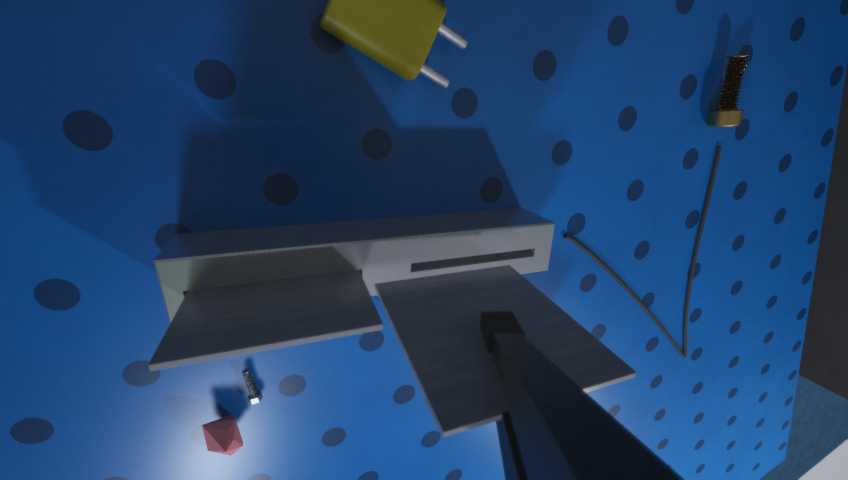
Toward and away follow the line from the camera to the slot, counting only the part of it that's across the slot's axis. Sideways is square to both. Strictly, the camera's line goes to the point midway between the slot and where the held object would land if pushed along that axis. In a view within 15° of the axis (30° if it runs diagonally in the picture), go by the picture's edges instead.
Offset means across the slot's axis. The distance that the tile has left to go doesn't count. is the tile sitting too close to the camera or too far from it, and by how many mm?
too close to the camera, 14.8 mm
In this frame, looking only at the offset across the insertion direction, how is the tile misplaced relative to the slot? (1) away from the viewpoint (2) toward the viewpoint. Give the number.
2
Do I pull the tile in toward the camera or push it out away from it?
Push it out away from the camera, 14.8 mm.
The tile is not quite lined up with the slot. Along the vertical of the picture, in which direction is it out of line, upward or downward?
Downward
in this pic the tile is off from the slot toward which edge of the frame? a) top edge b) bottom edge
b
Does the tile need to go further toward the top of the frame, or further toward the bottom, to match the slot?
Further toward the top
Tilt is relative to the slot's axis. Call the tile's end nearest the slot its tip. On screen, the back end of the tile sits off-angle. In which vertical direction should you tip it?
Up
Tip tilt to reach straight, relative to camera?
4.7° away from the camera.
